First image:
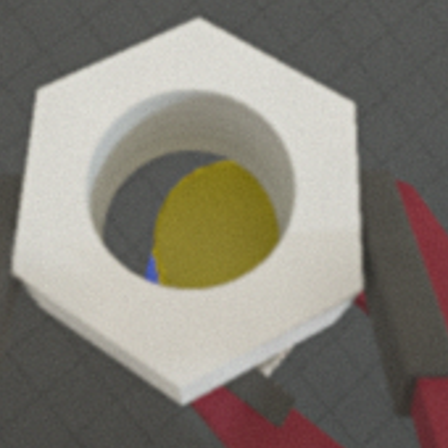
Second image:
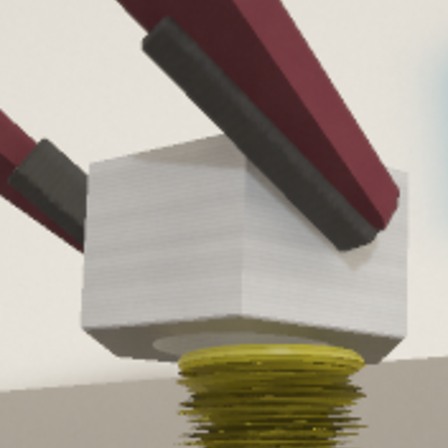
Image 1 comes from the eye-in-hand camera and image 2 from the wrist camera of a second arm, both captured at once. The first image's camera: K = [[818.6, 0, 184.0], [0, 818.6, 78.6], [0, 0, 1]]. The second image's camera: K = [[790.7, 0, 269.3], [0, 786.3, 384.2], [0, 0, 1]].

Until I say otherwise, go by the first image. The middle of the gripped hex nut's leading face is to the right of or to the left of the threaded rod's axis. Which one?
Left
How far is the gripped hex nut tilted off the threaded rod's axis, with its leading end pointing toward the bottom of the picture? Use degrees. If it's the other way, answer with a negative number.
1.9
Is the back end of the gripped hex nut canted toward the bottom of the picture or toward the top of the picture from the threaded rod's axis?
Up
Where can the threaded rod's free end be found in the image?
[236, 237]
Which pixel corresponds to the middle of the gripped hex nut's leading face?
[191, 232]
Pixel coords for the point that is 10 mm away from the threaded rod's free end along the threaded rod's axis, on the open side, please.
[238, 218]
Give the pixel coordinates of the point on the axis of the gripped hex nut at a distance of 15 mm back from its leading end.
[190, 198]
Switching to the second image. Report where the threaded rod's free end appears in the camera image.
[270, 357]
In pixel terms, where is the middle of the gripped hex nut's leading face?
[245, 349]
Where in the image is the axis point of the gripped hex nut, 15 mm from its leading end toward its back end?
[249, 238]
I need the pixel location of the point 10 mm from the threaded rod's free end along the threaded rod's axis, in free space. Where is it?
[270, 278]
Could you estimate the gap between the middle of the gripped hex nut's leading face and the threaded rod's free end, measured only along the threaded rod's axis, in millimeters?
1.8
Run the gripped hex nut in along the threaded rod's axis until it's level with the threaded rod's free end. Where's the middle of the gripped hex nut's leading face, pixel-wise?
[245, 362]
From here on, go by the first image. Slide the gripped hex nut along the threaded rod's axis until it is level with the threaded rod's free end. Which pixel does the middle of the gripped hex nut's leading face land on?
[191, 235]
